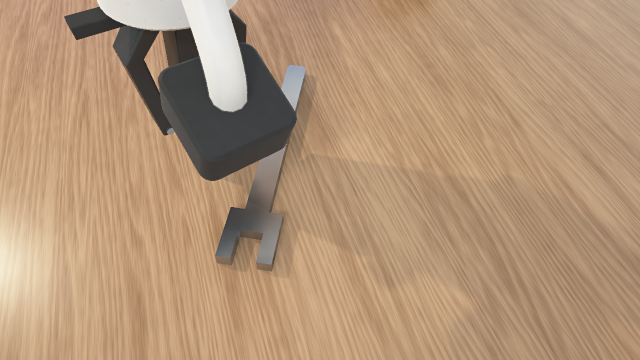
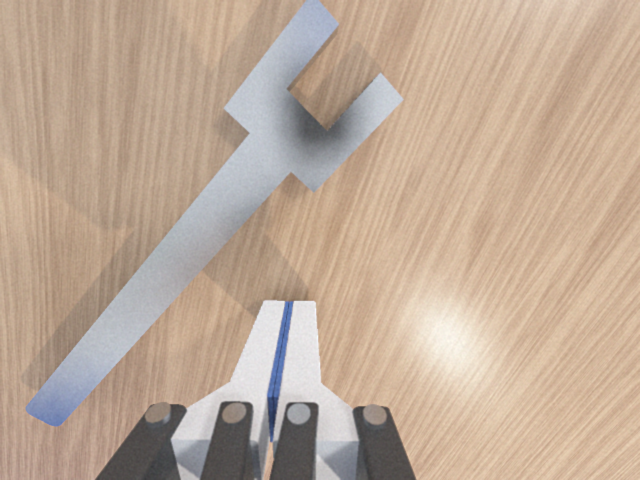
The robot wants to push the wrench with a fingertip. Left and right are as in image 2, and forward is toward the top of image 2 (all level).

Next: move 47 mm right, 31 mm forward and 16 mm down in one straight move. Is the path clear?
No

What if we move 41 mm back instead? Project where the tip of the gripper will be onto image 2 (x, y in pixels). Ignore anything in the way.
(293, 405)
